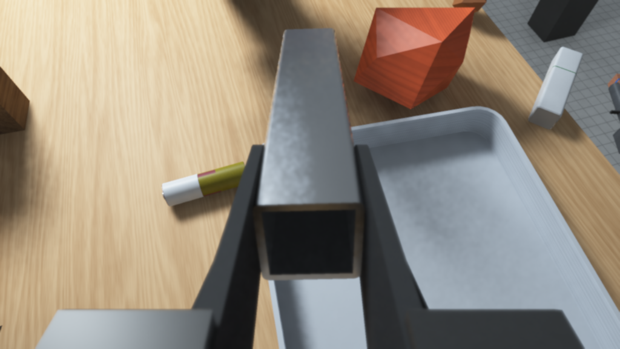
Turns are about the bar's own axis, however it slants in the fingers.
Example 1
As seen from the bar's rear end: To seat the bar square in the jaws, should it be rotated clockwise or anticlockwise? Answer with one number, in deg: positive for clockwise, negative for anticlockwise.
+2
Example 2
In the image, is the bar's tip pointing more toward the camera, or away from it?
away
